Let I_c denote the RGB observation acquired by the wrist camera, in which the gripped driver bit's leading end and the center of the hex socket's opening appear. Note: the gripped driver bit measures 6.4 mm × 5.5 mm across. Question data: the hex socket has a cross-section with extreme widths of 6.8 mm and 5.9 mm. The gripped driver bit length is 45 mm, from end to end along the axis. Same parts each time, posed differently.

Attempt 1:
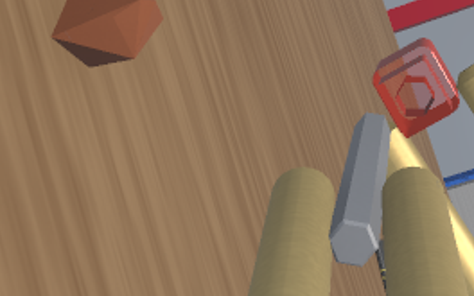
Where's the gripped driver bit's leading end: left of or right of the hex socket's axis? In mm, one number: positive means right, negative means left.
-7.2
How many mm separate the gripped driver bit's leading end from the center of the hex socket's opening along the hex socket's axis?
Unclear when looking along the axis: roughly 0 to 15 mm. A side view would help.

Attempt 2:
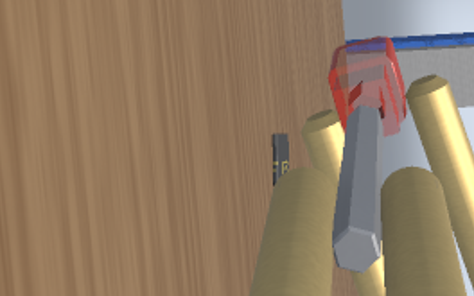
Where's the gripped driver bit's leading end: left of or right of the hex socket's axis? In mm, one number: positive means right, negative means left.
-0.1
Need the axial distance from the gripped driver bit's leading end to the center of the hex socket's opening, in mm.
4.4 mm

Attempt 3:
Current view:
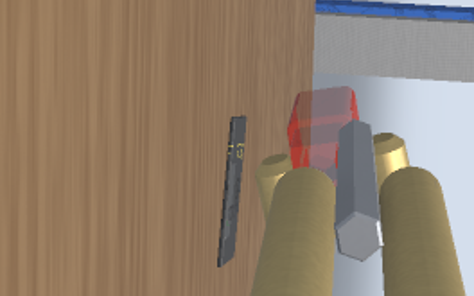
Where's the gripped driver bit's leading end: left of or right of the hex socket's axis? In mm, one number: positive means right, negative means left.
5.6
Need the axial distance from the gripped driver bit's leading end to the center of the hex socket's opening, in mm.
5.2 mm

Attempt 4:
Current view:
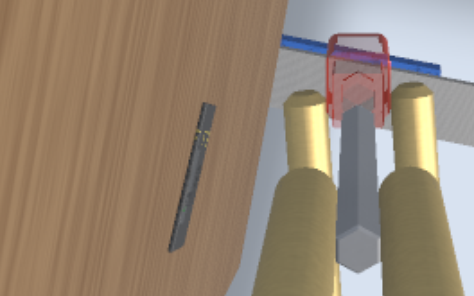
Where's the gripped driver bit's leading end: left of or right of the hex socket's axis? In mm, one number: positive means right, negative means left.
0.0
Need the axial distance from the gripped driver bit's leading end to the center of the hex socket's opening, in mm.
11.0 mm

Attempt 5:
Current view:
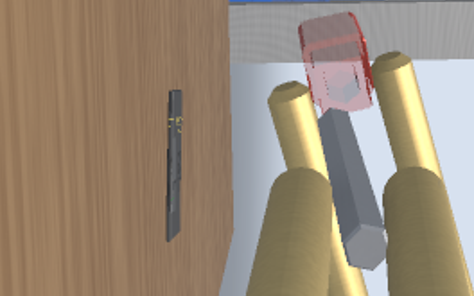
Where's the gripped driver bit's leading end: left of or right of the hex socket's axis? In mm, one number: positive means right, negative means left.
-3.1
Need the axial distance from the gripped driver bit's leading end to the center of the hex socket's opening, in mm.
12.4 mm

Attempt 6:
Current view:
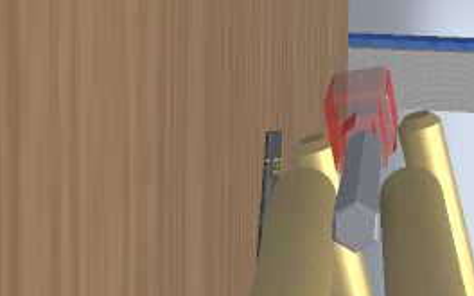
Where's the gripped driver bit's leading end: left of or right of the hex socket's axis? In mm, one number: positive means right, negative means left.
1.6
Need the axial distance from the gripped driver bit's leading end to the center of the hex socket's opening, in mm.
7.5 mm

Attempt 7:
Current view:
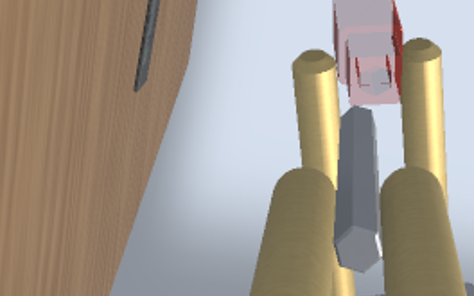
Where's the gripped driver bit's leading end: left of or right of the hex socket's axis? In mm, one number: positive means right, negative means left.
-4.4
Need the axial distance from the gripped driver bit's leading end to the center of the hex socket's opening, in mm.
11.7 mm

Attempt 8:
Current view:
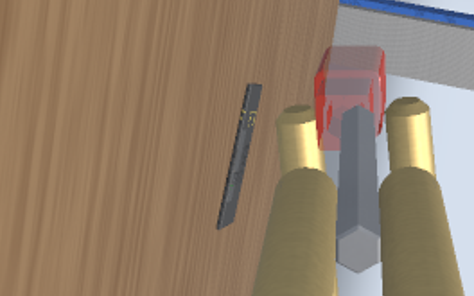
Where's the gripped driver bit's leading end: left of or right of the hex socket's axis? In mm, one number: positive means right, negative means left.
2.4
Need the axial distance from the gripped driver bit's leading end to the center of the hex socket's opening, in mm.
5.0 mm
